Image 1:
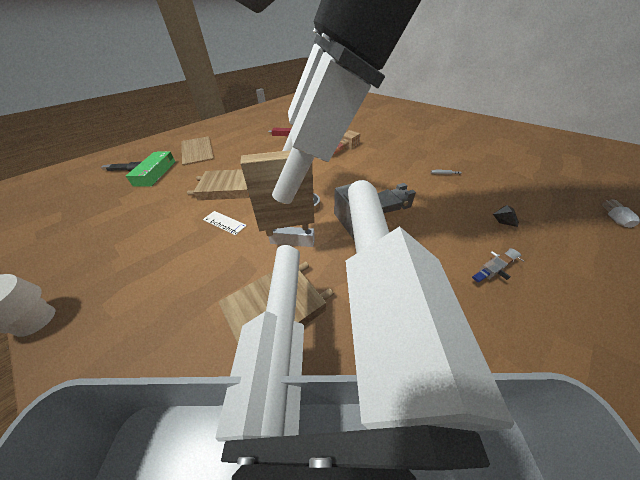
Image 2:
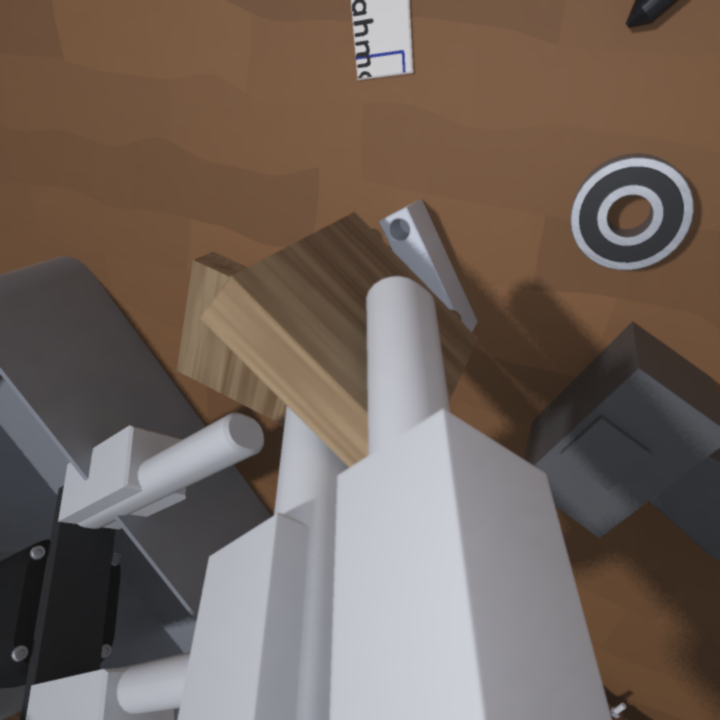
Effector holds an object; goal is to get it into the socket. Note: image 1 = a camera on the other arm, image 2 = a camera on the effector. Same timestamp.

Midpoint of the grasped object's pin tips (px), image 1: (287, 231)
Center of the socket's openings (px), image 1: (290, 230)
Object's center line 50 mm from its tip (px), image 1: (281, 188)
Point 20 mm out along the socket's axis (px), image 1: (288, 215)
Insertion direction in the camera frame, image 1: [0.02, 0.70, 0.72]
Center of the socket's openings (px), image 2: (423, 281)
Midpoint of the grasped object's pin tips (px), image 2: (412, 278)
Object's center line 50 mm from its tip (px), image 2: (357, 336)
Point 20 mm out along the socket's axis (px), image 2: (404, 301)
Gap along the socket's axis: 0.4 mm
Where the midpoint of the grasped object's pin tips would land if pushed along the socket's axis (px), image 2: (413, 278)
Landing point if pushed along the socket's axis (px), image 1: (287, 231)
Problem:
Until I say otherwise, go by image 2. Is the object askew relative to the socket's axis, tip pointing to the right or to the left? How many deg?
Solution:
Left, 1°
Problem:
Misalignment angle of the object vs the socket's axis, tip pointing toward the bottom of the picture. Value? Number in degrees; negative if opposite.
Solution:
0
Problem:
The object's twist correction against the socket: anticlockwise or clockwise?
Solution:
The twist correction is clockwise.
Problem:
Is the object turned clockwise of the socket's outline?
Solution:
No.
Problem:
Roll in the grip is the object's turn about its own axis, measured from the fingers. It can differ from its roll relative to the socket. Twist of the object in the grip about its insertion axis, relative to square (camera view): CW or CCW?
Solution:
CCW
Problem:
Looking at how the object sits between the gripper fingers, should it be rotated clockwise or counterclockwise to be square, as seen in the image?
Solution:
Clockwise
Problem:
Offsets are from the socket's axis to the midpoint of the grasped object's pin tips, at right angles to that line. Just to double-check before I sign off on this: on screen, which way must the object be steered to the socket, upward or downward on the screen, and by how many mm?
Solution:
Downward, 0.7 mm
